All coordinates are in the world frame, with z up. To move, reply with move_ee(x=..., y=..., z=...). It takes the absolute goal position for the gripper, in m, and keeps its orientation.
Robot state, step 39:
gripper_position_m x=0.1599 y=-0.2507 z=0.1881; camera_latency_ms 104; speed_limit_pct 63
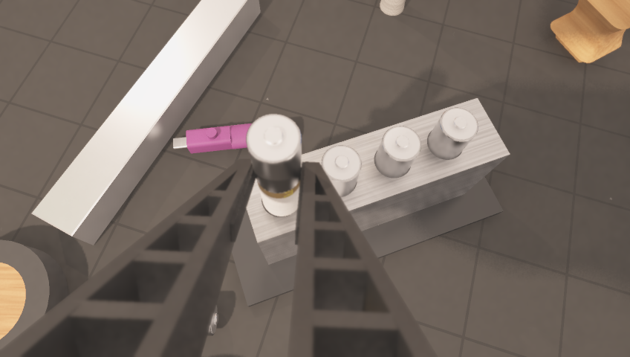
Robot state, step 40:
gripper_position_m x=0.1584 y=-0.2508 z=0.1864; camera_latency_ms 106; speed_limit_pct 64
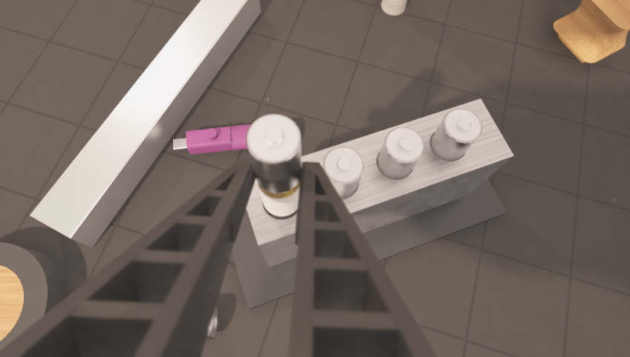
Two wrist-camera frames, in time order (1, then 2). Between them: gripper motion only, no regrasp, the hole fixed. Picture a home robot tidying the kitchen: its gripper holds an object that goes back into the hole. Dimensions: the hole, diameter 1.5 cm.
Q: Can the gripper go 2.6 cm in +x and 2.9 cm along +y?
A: move_ee(x=0.1844, y=-0.2218, z=0.1864)

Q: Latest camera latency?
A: 106 ms

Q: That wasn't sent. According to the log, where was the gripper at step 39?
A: x=0.1599 y=-0.2507 z=0.1881
